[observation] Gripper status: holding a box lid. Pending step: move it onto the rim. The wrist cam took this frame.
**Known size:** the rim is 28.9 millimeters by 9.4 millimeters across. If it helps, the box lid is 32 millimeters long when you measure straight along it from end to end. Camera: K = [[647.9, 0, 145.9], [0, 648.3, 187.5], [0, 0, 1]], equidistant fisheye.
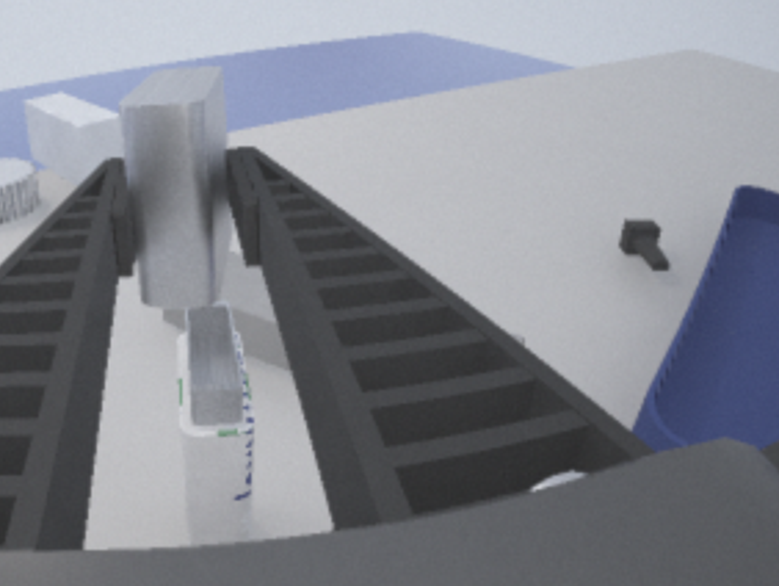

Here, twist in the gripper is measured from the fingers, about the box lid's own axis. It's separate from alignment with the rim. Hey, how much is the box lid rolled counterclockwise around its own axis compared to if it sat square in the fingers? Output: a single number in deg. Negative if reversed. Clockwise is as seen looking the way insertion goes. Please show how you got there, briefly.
Across its leading end, its midline runs from (156, 263) to (226, 263)
Square in the fingers, that would run from (156, 266) to (226, 260)
So it's rolled about 11° clockwise
So: -11
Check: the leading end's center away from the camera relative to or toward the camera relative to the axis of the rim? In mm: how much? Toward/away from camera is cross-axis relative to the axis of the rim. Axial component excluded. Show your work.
Leading end at (191, 263), rim at (211, 341)
Gap along the axis ≈ 16.5 mm
Pushed straight on, it lands at (195, 338)
Its miss has a component of 3.7 px away from the camera
Scale that way ≈ 3.04 px/mm
Offset = 3.7 / 3.04 = 1.2 mm
So: 1.2 mm away
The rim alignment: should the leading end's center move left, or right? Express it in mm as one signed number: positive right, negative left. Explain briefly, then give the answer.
Leading end at (191, 263), rim at (211, 341)
Gap along the axis ≈ 16.5 mm
Pushed straight on, it lands at (195, 338)
Its miss has a component of 16.0 px left
Scale that way ≈ 5.26 px/mm
Offset = 16.0 / 5.26 = 3.0 mm
So: +3.0
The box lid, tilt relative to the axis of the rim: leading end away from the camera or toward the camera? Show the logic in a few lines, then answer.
Leading end at (191, 263)
30 mm back along its center line: (177, 97)
If it were straight, that would be at (181, 99)
The difference has a component of 2.3 px away from the camera
At about 1.52 px/mm, that's 2.3 / 1.52 = 1.5 mm
Its tail end leans asin(1.5 / 30) = 3° that way, so its leading end points toward the camera
So: toward
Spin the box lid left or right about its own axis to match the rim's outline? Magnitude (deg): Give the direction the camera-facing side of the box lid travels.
11° right
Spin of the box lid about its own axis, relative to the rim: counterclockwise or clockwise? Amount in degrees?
11° clockwise
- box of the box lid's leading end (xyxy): [137, 227, 234, 309]
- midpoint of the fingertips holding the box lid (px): (181, 179)
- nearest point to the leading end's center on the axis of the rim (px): (208, 265)
